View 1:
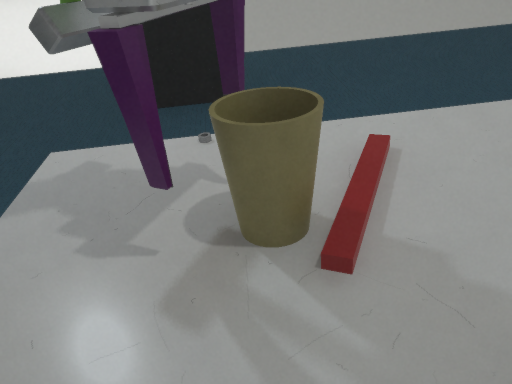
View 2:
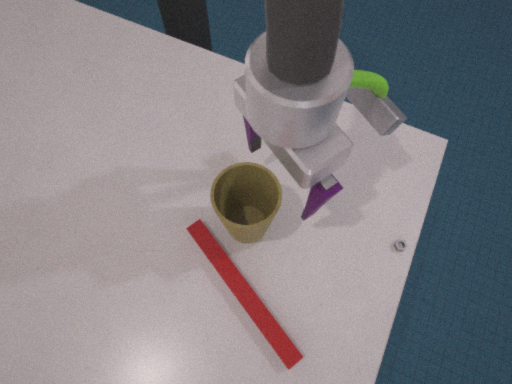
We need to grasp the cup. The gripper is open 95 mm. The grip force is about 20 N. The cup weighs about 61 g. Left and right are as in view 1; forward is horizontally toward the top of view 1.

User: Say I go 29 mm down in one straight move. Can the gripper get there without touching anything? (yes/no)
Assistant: yes
